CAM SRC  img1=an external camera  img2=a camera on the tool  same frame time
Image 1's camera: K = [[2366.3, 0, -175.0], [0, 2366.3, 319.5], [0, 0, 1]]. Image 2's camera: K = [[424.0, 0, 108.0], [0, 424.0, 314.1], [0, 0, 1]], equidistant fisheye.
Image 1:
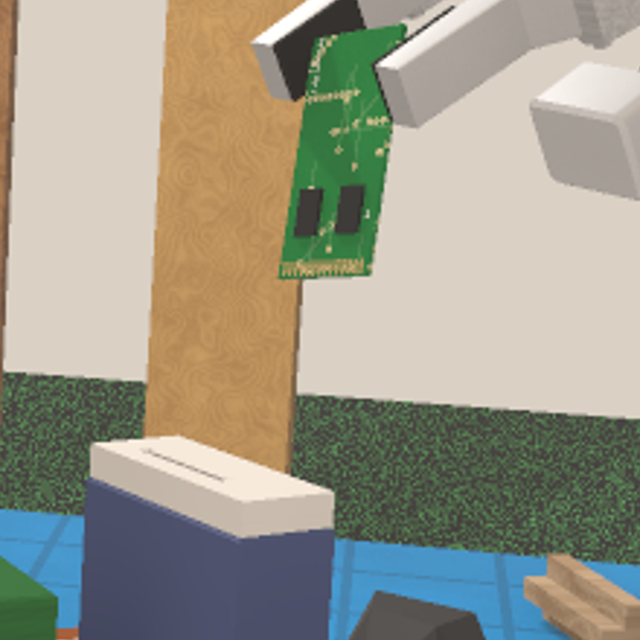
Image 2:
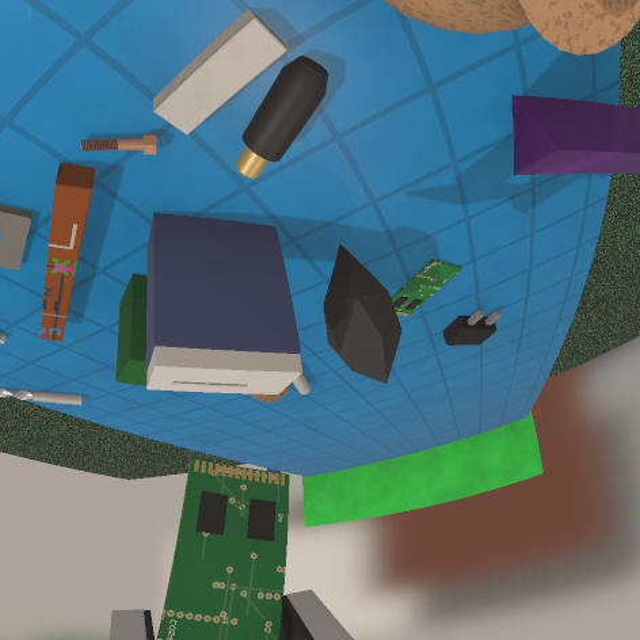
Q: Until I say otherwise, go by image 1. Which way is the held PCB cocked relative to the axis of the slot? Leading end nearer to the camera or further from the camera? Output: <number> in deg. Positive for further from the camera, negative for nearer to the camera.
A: -17.9
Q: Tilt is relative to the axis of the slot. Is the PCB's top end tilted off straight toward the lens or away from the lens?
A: Away from the lens, 17.9 degrees.
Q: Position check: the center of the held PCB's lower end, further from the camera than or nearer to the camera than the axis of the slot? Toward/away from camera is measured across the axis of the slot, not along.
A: further
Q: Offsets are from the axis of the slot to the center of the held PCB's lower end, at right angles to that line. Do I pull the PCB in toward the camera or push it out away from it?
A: Pull it in toward the camera, 26.3 mm.
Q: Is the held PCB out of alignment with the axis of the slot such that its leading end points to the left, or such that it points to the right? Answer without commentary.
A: left
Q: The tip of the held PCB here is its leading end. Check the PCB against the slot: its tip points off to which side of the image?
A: Left
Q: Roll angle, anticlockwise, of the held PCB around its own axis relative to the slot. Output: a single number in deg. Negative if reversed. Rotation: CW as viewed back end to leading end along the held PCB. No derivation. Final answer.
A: 2.3
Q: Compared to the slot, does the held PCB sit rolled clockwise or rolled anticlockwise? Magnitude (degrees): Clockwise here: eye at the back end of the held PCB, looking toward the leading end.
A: 2.3° anticlockwise
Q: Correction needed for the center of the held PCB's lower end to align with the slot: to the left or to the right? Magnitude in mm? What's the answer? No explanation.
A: 28.7 mm left
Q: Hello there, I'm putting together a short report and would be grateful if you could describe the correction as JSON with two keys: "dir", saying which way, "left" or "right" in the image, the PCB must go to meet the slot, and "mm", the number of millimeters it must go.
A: {"dir": "left", "mm": 28.7}
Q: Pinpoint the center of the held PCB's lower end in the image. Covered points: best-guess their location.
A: [323, 277]
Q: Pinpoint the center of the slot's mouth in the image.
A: [185, 464]
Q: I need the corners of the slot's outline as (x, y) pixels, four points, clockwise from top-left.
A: [141, 449], [151, 449], [232, 479], [221, 480]
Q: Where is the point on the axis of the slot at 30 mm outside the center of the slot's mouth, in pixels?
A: [193, 335]
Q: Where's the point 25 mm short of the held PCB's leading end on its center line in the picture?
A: [338, 173]
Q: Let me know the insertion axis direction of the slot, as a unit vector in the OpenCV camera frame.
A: [-0.03, 0.98, 0.17]
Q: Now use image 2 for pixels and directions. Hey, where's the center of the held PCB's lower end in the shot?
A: [240, 467]
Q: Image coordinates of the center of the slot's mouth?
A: [211, 384]
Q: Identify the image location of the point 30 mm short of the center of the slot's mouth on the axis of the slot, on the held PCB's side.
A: [214, 457]
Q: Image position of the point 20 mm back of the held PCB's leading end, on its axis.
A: [234, 532]
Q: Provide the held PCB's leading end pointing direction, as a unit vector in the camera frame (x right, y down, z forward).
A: [0.23, -0.68, 0.70]
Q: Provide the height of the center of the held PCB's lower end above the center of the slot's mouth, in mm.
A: 40.9
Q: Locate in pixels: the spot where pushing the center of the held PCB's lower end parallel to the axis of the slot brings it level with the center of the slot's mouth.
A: [232, 341]
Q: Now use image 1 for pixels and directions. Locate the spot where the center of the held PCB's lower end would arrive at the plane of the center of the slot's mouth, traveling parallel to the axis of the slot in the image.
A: [312, 448]
